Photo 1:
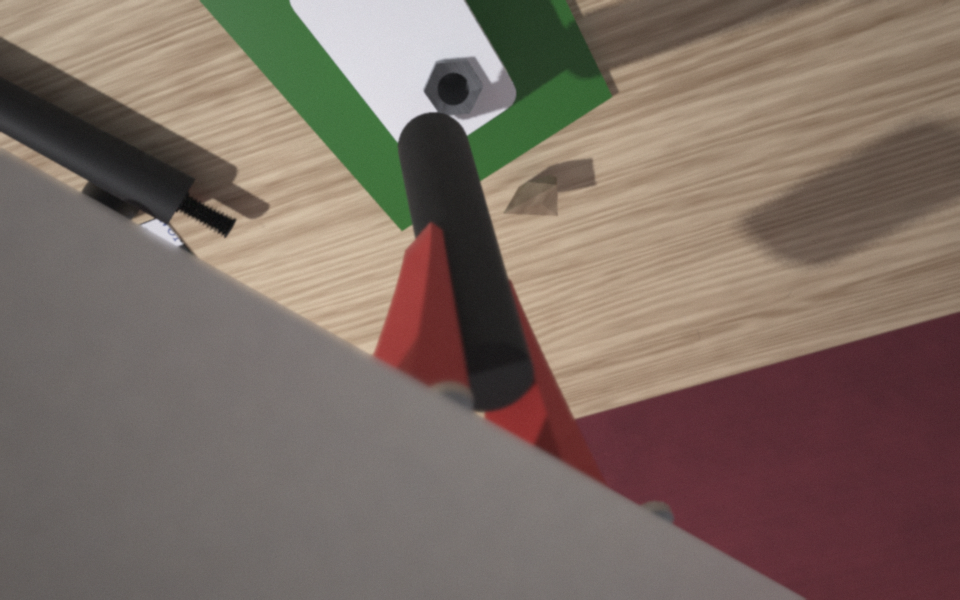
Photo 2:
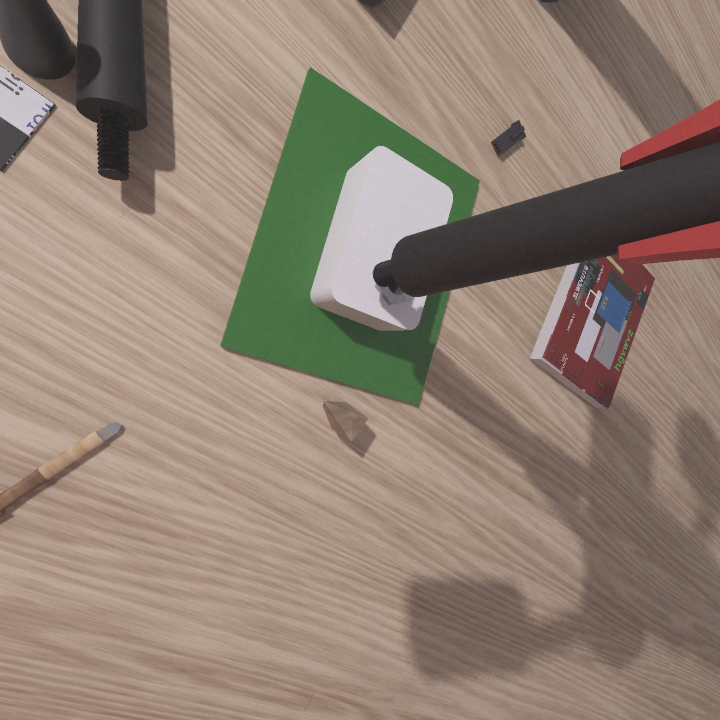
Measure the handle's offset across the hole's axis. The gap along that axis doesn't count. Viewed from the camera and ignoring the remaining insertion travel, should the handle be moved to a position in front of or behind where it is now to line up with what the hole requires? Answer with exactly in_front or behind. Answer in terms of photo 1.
in_front

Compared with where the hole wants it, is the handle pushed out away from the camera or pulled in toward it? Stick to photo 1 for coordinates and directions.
Pushed out

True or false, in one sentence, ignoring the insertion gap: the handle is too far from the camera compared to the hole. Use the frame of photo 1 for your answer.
True, it is too far from the camera.

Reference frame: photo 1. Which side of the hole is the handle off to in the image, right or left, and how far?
Left, 10.5 mm

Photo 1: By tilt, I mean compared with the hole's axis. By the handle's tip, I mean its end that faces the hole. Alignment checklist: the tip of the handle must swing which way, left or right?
right

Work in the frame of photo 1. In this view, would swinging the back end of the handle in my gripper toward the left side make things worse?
No

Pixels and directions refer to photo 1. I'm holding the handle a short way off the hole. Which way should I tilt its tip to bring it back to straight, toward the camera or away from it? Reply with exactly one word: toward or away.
toward
